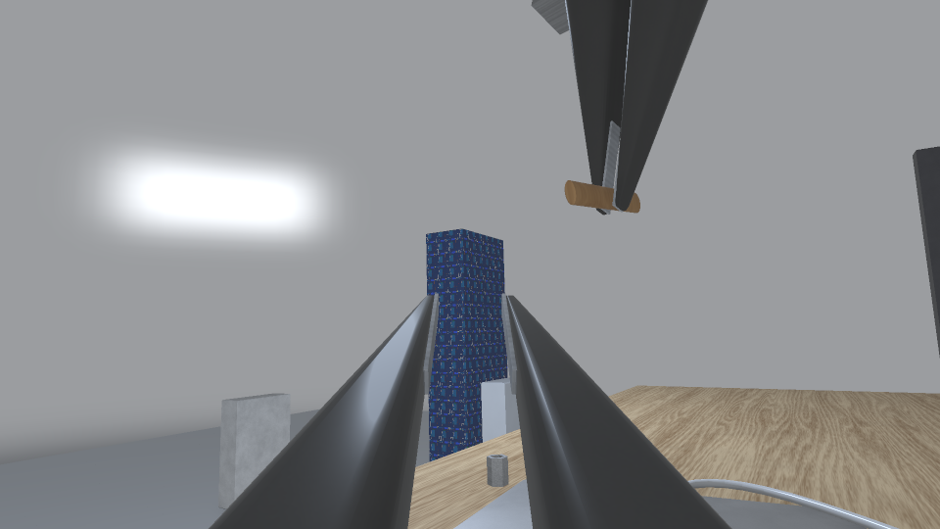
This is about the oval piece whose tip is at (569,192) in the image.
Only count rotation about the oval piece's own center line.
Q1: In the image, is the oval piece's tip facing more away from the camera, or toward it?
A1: toward

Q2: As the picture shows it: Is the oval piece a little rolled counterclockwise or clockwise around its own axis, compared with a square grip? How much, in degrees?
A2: 6 deg counterclockwise
